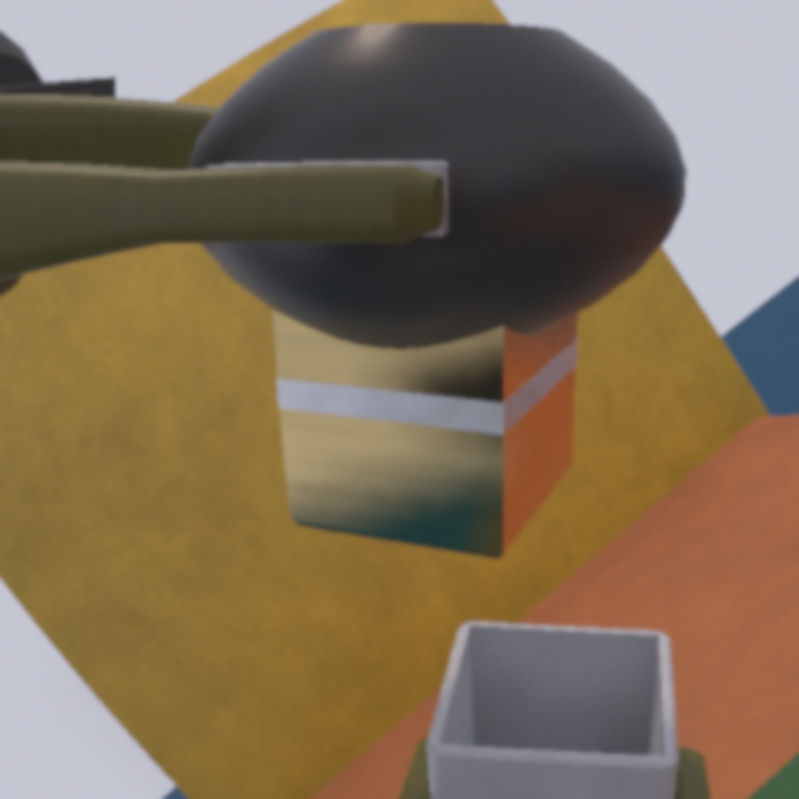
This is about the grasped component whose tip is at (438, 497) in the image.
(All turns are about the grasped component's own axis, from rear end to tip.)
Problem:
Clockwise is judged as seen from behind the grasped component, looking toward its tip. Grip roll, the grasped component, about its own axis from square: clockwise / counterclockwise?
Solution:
Clockwise
